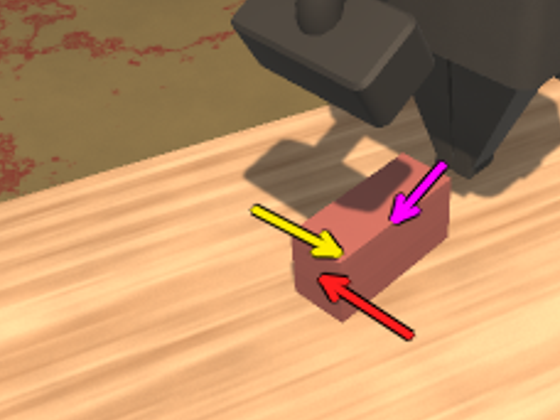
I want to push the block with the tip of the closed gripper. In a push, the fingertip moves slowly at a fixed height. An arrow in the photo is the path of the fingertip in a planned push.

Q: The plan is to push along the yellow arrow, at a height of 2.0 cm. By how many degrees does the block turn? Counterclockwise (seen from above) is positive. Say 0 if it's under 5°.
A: 36
